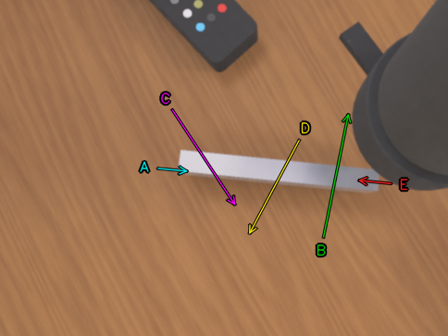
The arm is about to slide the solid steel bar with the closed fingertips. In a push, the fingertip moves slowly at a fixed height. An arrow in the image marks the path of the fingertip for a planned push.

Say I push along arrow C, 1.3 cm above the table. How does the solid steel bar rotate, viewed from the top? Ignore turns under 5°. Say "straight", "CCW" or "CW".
CCW
